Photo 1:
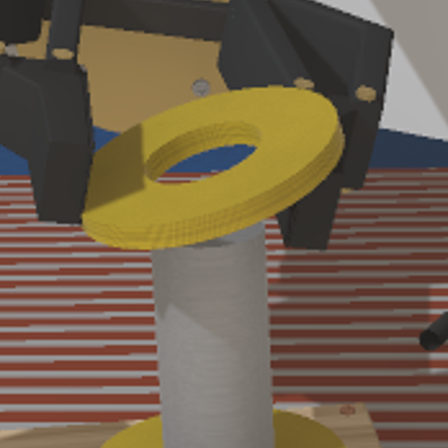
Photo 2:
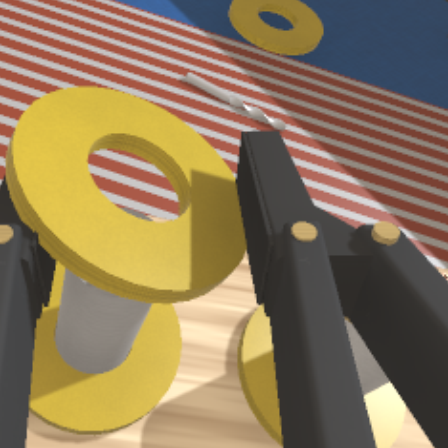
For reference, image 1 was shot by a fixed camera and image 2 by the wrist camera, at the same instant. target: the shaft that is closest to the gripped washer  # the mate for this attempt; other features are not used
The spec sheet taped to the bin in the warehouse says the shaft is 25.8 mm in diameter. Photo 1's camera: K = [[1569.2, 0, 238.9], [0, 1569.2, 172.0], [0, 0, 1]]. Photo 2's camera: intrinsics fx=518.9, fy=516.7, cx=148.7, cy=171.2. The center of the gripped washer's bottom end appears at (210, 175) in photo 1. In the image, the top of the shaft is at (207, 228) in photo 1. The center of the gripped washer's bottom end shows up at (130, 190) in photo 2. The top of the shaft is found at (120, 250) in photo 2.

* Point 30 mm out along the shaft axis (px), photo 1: (200, 98)
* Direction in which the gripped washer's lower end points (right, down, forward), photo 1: [0.29, 0.86, 0.42]
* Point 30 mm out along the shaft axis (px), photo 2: (143, 178)
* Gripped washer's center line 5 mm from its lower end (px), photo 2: (139, 176)
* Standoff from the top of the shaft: 14.8 mm
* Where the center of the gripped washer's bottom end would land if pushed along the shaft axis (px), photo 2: (121, 223)
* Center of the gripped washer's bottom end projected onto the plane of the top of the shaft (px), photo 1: (213, 239)

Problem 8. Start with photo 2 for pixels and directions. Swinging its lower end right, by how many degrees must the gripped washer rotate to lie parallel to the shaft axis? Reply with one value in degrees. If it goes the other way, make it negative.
14

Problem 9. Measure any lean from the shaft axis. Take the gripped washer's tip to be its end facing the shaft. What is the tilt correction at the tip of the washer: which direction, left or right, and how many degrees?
Right, 14°

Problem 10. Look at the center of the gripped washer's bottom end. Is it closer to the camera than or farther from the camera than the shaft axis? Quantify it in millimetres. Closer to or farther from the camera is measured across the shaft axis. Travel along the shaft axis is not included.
7.7 mm farther

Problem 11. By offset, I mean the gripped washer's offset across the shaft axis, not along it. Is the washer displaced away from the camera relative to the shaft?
Yes

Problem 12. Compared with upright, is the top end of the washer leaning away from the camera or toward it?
away

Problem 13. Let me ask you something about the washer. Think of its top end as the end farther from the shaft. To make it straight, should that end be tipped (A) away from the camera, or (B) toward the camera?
B
